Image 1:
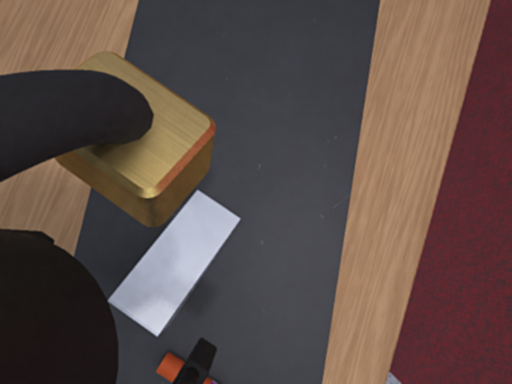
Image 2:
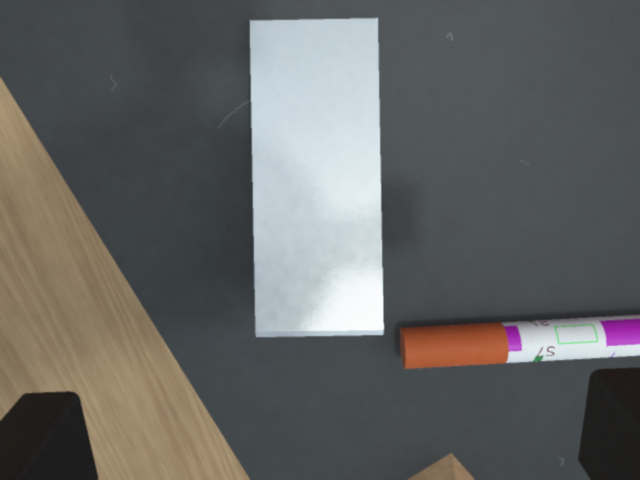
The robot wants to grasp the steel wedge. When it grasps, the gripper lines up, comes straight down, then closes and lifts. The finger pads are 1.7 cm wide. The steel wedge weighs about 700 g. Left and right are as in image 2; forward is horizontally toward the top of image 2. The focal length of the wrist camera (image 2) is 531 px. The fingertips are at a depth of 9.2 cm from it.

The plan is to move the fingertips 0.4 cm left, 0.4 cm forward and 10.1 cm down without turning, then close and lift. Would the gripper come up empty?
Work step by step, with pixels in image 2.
Open fingertips: [194, 230] and [437, 219]
Their height above the table: 1.9 cm
Way in: clear.
The fingers overlap it by 1.0 cm from their tips.
Width at the pads: 4.3 cm
Once gripped, the pads press on it head-on.
Weight: about 700 g
Center of mass: [317, 212], 0.3 cm horizontally from the middle of where it's gripped
The pads can hold that.
Answer: No
